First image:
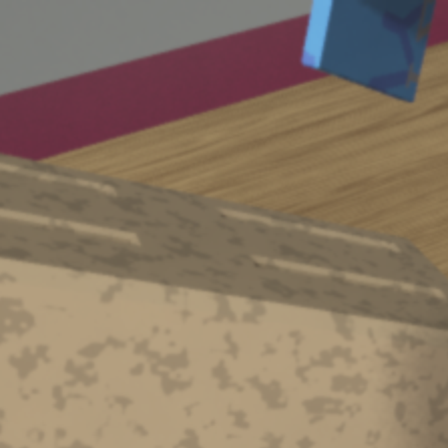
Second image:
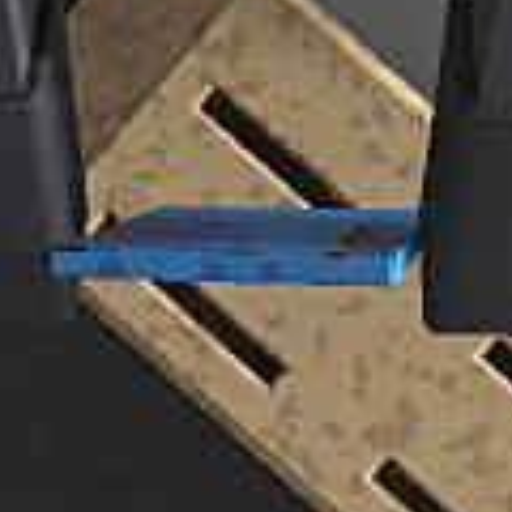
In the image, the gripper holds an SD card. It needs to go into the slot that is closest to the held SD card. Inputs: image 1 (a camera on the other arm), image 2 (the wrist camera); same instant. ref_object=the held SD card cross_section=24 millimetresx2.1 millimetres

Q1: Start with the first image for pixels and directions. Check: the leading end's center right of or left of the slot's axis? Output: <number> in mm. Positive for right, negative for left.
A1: -5.1
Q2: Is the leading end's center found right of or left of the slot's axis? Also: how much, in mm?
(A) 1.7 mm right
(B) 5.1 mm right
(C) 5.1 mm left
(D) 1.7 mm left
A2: C
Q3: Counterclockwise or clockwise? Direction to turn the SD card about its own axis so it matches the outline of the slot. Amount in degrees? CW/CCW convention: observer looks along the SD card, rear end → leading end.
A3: 40 degrees clockwise
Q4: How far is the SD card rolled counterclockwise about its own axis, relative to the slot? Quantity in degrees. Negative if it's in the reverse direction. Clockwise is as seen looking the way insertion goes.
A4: 40
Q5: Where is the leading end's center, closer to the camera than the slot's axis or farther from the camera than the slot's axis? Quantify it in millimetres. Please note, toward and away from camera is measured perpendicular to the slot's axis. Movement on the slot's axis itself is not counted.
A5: 1.6 mm farther
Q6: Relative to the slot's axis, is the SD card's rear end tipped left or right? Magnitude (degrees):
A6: 4 degrees left
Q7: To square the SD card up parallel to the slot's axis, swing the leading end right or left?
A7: left
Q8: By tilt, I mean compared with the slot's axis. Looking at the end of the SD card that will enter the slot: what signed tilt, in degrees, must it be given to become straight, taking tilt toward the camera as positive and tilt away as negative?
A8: -10°
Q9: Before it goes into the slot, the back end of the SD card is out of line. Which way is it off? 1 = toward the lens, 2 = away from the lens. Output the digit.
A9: 2
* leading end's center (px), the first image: (362, 85)
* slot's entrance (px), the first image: (352, 278)
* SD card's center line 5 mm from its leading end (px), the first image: (371, 40)
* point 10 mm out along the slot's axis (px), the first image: (375, 200)
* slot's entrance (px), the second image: (295, 176)
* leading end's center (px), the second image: (295, 219)
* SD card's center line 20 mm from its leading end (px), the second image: (251, 246)
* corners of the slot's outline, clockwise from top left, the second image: (214, 87), (394, 245), (376, 265), (197, 107)
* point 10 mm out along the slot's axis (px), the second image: (291, 169)
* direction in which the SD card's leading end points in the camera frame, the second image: [0.23, -0.23, 0.95]
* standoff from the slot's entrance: 21.7 mm
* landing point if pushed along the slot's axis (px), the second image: (303, 227)
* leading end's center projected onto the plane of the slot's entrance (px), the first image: (313, 262)
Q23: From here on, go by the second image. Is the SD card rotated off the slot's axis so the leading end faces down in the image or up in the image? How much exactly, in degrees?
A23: 8 degrees up
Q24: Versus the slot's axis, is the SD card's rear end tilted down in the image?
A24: yes
